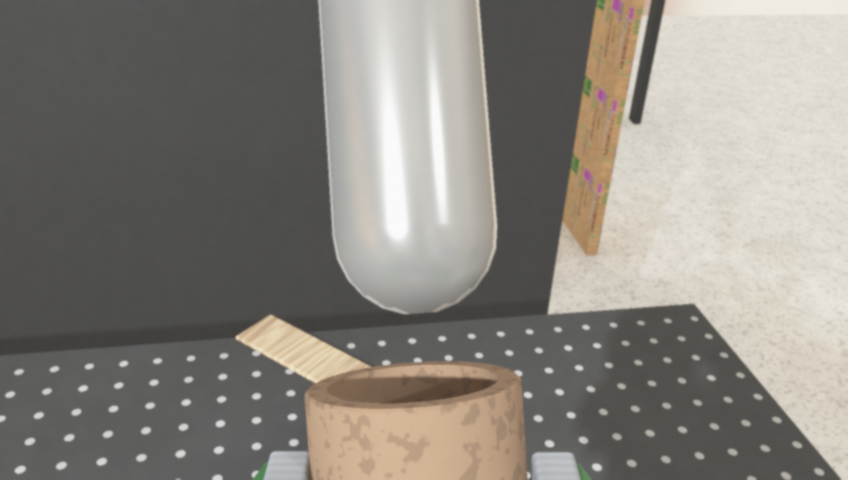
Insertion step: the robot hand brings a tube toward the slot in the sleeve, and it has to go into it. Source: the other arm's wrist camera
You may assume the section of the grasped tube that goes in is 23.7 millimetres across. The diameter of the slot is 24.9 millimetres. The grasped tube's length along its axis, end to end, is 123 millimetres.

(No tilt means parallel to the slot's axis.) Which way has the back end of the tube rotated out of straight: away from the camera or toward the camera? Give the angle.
Away from the camera, 7°

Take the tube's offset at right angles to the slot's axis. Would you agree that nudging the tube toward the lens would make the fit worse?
Yes

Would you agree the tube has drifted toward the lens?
Yes

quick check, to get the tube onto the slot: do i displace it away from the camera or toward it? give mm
away from the camera, 2 mm

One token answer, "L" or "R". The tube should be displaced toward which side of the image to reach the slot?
L

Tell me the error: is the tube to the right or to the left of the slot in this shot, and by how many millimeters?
To the right, 2 millimeters

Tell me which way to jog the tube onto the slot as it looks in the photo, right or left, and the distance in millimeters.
Left, 2 millimeters
